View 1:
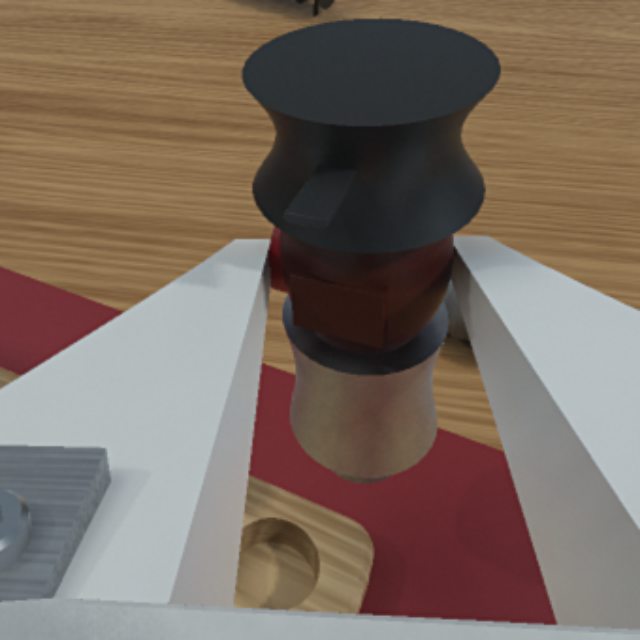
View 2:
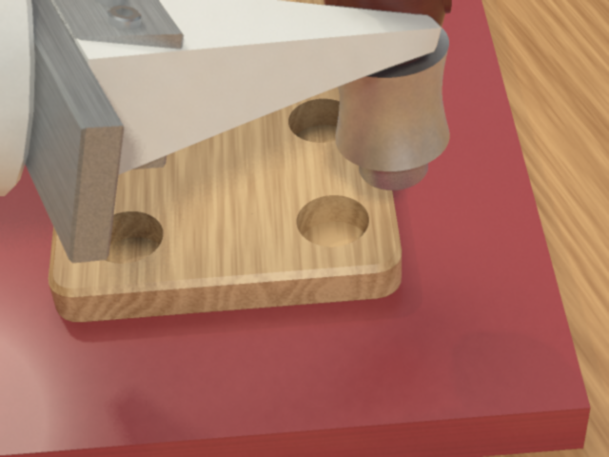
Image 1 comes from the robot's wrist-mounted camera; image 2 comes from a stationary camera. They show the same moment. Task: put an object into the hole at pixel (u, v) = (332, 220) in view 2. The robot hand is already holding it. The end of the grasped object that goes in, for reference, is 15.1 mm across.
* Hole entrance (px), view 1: (273, 562)
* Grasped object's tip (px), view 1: (362, 446)
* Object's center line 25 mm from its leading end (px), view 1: (363, 345)
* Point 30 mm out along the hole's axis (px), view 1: (279, 465)
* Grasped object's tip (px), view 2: (393, 169)
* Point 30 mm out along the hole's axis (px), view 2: (328, 123)
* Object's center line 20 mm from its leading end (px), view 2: (390, 93)
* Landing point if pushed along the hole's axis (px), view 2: (393, 247)
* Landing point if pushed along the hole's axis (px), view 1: (349, 523)
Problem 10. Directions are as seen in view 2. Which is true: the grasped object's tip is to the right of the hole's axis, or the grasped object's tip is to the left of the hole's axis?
Right
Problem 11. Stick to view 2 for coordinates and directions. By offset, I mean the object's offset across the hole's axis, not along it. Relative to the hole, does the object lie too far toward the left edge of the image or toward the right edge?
It lies too far toward the right edge.
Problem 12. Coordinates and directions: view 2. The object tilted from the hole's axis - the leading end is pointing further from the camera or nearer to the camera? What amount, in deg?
5 degrees nearer
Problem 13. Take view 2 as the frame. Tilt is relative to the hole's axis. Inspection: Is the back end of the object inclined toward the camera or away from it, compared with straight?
The back end is inclined 5° away from the camera.
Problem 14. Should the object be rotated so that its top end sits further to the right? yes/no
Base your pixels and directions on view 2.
yes
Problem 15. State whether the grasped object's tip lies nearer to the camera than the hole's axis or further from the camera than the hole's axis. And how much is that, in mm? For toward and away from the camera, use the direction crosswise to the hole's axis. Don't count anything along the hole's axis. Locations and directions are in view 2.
9.2 mm nearer
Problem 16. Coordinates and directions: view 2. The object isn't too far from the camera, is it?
No, it isn't.
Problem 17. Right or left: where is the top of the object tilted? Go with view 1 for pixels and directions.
left
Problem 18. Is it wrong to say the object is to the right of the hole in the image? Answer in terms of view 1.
No
